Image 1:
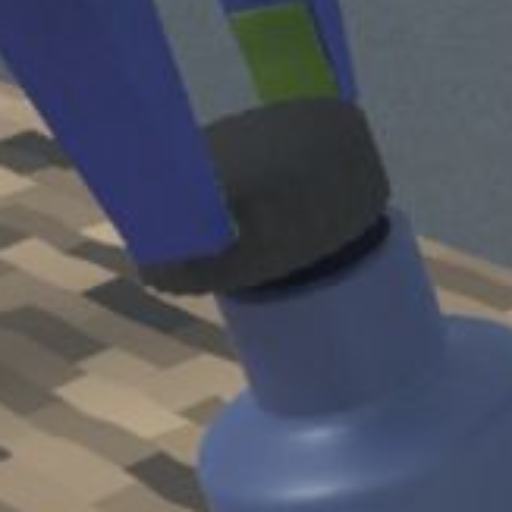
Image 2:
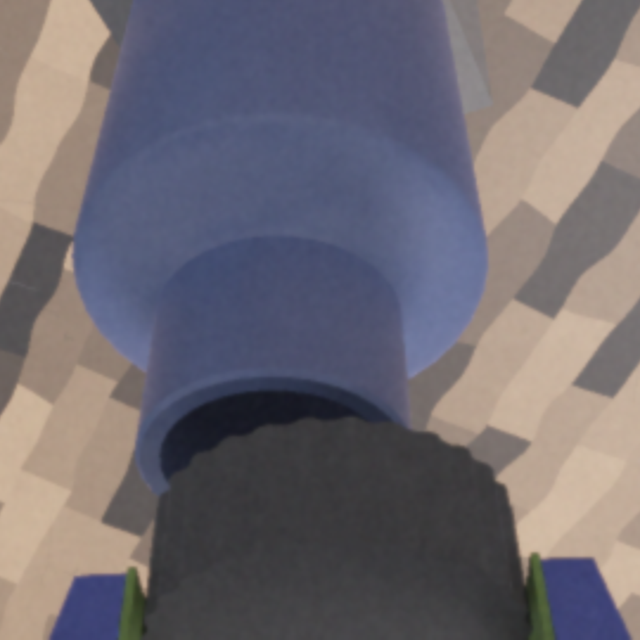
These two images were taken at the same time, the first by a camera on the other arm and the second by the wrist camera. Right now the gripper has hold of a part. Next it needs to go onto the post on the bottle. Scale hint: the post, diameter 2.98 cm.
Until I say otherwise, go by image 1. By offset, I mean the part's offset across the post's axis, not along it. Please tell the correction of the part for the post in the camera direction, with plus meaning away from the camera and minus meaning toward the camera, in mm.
+4.4 mm
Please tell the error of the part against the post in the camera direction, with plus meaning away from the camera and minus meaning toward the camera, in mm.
-4.4 mm
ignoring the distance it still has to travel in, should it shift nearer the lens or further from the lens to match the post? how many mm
further from the lens, 4.4 mm
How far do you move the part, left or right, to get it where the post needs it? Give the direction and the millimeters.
4.7 mm right
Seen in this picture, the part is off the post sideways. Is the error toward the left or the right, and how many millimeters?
Toward the left, 4.7 mm
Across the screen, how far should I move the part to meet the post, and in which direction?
4.7 mm to the right
